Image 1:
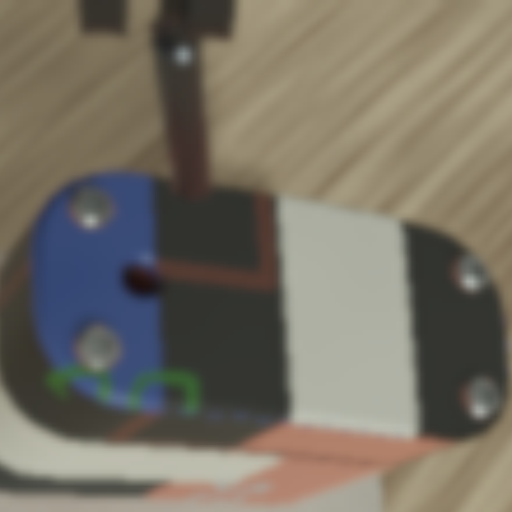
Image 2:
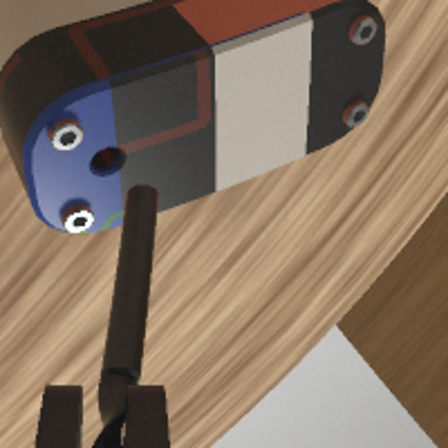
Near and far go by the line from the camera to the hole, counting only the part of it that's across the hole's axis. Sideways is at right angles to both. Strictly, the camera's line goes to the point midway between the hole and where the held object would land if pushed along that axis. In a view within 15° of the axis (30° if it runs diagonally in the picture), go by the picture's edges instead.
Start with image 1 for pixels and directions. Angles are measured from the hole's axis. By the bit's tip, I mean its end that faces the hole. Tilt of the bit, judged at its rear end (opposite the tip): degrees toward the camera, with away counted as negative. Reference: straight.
18°
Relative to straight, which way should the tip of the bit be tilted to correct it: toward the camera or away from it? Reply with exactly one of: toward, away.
toward
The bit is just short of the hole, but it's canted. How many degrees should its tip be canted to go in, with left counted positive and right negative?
+19°
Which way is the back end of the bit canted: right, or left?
It's canted left.
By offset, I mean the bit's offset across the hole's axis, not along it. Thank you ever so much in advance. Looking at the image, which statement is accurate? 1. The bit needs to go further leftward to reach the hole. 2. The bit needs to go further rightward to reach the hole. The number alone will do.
2
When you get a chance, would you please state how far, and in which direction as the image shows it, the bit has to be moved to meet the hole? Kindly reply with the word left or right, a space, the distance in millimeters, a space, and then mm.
right 3.2 mm
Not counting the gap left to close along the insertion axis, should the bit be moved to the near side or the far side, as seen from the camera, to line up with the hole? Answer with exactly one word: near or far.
near
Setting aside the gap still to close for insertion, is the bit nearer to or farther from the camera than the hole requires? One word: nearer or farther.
farther
